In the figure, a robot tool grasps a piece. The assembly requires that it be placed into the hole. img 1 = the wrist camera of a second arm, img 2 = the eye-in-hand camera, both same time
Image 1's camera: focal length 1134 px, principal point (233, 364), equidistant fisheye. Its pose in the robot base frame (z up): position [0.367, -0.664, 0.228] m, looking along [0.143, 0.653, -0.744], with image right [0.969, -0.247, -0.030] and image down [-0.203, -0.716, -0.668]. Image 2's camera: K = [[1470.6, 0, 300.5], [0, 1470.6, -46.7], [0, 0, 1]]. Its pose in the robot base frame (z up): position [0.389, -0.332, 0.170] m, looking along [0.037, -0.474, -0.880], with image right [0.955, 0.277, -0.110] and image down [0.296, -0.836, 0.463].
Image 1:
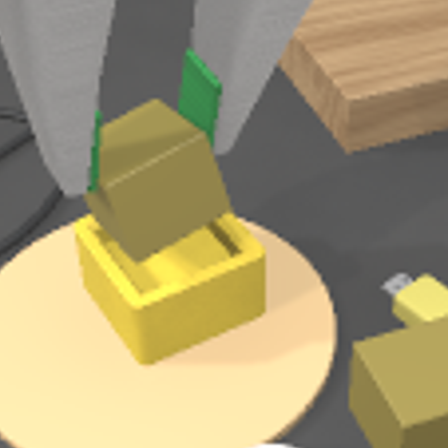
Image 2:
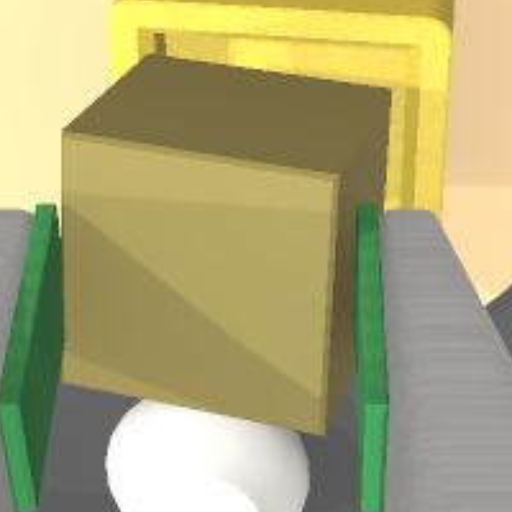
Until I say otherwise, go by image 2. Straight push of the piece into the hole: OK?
Not yet. Tilt the piece's tail end 11 degrees right and 10 degrees farther from the camera, pivoting on its leading end. Shift the piece 0.9 mm right. Then guide it straight in.
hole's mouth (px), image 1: (167, 236)
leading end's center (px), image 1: (161, 216)
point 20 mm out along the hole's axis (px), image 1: (161, 178)
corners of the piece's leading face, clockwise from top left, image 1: (97, 220), (183, 172), (230, 211), (138, 264)
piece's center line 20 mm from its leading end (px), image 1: (137, 155)
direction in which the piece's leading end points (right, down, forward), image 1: [0.27, 0.71, 0.65]
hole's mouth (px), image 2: (278, 154)
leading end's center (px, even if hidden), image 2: (263, 185)
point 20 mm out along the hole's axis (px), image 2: (255, 261)
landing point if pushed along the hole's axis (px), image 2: (271, 149)
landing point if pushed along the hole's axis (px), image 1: (163, 236)
